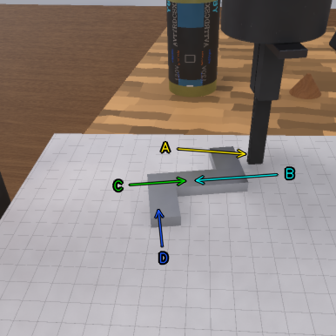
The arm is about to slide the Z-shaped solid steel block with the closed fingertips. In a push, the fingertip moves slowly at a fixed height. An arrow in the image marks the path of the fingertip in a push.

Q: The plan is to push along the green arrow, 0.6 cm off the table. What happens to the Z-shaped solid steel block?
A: It slides along with almost no turn.
